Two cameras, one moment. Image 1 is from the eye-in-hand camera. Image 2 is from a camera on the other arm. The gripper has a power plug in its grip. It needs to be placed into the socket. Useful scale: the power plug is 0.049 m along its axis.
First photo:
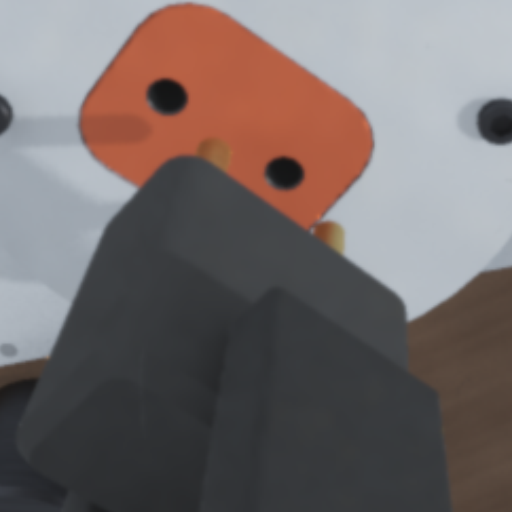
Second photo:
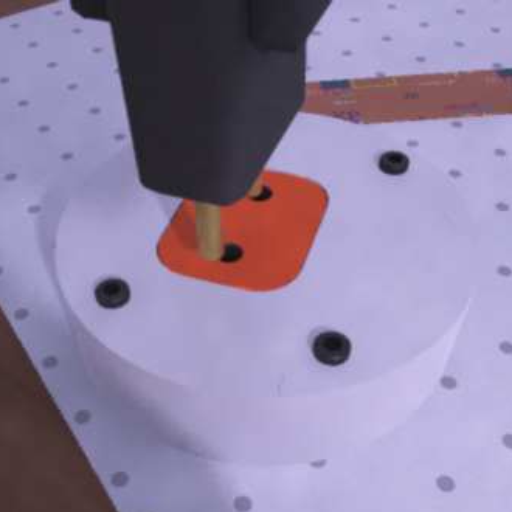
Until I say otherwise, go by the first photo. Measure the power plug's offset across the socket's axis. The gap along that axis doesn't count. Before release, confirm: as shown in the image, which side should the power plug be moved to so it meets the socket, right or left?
Left
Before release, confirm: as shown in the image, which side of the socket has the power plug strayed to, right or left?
Right
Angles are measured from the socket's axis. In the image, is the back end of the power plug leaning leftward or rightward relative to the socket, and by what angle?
Leftward, 2°
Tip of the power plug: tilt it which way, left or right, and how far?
2° to the left
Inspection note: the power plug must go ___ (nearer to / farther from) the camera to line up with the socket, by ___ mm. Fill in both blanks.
Nearer to, 3 mm
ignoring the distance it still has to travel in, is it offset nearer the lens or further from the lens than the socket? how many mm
further from the lens, 3 mm
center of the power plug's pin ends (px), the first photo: [273, 191]
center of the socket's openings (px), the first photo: [226, 136]
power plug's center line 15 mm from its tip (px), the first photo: [259, 263]
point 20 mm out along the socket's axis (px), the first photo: [207, 220]
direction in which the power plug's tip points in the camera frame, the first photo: [0.04, -0.49, 0.87]
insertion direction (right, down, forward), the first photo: [0.00, -0.46, 0.89]
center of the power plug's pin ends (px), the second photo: [232, 222]
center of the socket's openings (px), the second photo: [244, 221]
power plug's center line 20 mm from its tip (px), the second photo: [225, 122]
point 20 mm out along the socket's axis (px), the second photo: [244, 131]
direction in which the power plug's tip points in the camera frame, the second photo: [0.07, 0.62, 0.78]
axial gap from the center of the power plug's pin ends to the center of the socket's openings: 6 mm
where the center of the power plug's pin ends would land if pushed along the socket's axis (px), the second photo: [232, 247]
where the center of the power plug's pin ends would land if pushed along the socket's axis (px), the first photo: [276, 167]
